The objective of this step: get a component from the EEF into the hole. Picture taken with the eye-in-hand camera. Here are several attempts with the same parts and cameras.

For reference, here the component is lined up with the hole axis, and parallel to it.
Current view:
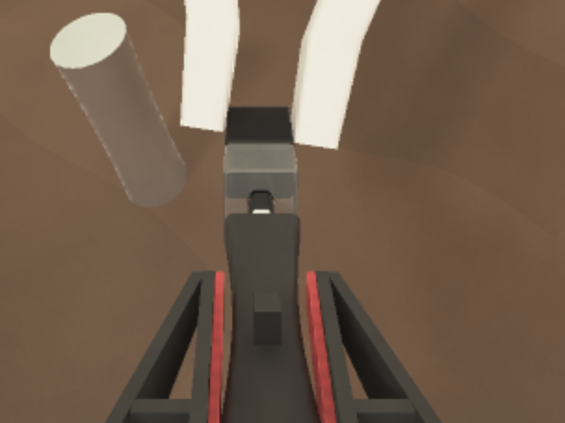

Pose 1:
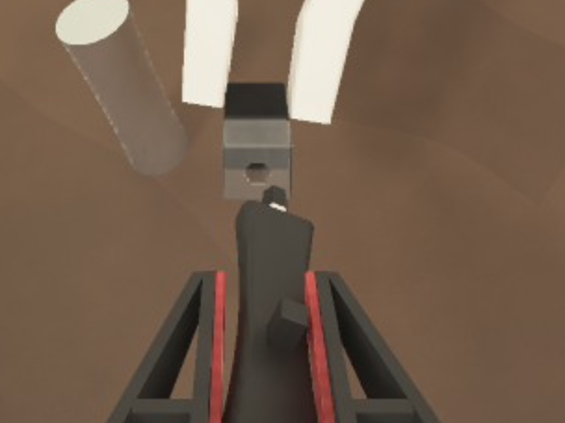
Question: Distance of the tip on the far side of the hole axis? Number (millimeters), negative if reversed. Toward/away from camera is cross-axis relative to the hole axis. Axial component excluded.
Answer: -1
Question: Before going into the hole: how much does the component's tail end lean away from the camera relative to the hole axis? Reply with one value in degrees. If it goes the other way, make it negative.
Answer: 0
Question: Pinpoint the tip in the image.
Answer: (274, 195)
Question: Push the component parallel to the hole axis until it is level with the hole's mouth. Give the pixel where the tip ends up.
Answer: (272, 166)

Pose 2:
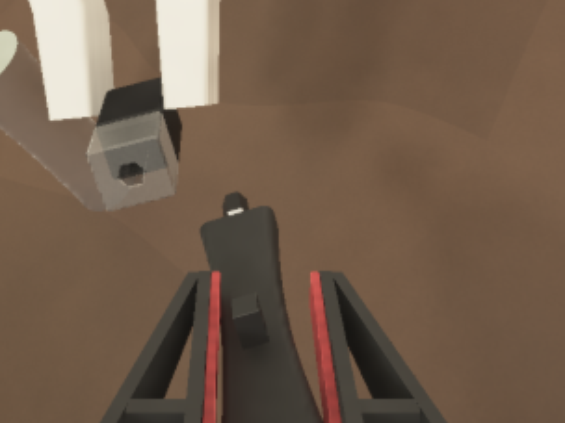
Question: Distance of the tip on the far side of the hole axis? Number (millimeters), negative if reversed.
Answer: 4
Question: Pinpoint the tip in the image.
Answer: (234, 201)
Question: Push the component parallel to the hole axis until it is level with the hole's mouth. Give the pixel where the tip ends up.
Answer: (234, 200)

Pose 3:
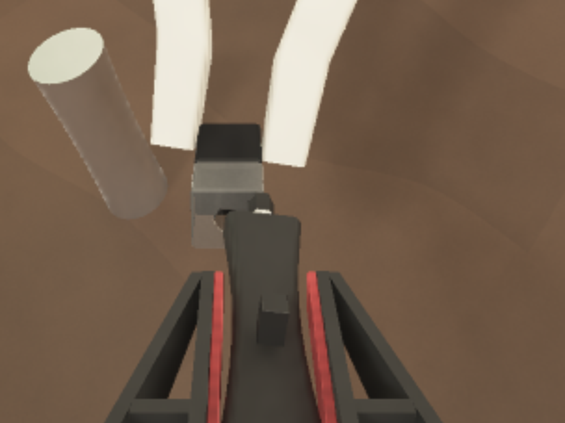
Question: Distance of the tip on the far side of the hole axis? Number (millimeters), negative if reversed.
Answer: -4
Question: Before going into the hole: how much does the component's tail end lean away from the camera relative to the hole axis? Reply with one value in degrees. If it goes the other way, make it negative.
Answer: 0
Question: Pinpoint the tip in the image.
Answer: (260, 202)
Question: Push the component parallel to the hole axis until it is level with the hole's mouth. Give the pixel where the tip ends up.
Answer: (260, 198)

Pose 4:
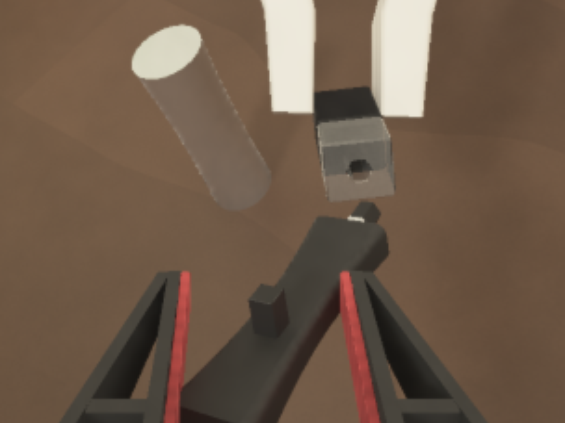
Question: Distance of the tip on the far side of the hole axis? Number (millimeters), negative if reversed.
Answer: 1
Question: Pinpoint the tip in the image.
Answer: (369, 211)
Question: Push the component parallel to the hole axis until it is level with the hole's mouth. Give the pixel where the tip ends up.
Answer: (359, 176)

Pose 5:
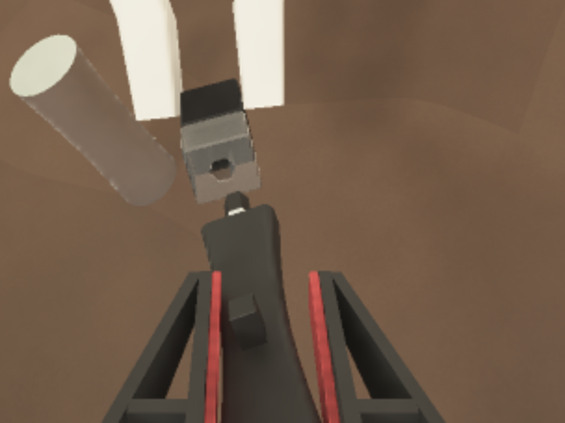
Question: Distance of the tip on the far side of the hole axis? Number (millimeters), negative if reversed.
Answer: 0
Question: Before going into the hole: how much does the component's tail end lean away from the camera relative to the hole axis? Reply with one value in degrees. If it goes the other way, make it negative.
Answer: 0
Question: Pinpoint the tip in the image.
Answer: (236, 201)
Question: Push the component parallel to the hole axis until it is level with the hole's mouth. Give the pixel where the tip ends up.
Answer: (231, 170)

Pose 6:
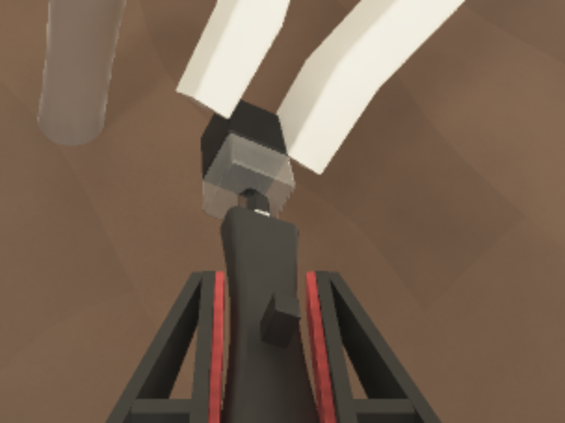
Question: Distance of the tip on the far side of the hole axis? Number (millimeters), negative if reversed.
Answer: -1
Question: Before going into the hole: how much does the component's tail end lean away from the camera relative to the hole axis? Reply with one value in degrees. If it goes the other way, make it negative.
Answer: -4
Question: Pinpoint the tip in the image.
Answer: (257, 203)
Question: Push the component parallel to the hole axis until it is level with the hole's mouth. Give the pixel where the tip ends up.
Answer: (256, 194)

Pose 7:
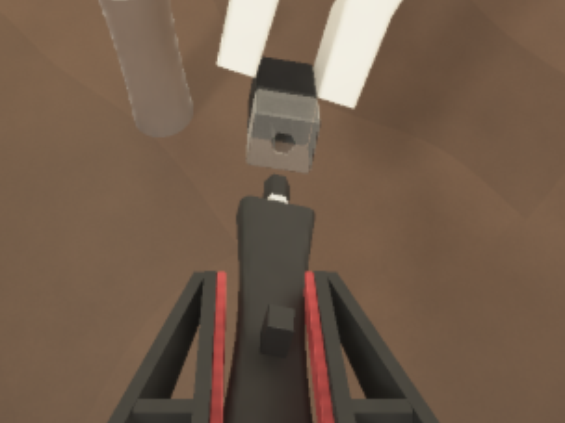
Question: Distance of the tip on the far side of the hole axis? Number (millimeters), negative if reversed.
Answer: -2
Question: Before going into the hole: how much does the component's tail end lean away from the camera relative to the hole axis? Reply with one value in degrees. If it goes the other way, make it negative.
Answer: 5
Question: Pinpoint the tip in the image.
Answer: (277, 183)
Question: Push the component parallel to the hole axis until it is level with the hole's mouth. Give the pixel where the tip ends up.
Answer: (275, 132)
